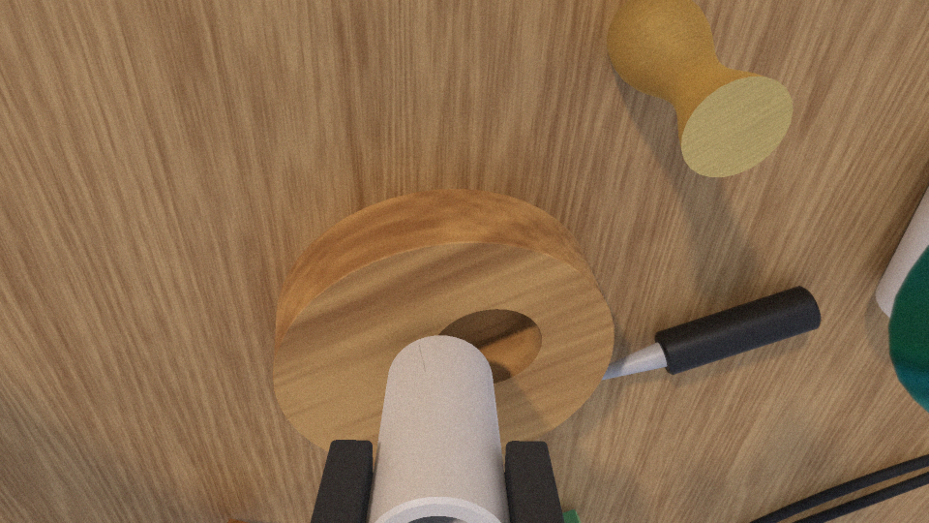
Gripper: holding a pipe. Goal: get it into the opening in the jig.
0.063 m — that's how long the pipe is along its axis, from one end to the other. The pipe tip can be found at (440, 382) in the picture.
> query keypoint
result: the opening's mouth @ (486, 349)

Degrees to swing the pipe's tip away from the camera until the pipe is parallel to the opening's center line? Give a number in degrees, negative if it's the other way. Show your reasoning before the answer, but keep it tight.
If it were straight, the pipe would be seen about 52° from end-on
It's seen about 31° from end-on
Its rear end leans 52 - 31 = 21° toward the camera, so its tip points away from the camera
So: -21

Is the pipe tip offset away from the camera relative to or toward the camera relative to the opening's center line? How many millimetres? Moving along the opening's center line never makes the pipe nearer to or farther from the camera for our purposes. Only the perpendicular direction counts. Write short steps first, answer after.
Tip at (440, 382), opening at (486, 349)
Gap along the axis ≈ 11.4 mm
Pushed straight in, it lands at (434, 350)
Its miss has a component of 9.9 px toward the camera
Scale that way ≈ 2.3 px/mm
Offset = 9.9 / 2.3 = 4.3 mm
So: toward, 4.3 mm

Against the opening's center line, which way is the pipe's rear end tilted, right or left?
left

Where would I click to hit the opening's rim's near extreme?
(480, 311)

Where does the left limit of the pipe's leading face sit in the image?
(389, 391)

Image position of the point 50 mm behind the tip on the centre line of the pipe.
(438, 513)

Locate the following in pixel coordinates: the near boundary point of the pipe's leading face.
(431, 336)

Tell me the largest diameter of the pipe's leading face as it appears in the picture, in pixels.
105 px

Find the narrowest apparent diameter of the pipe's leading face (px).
91 px

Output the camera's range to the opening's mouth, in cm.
19.7 cm

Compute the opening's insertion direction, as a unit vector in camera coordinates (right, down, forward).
[-0.16, -0.65, 0.74]

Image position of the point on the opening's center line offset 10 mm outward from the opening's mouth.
(493, 376)

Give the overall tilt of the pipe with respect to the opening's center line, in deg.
22°
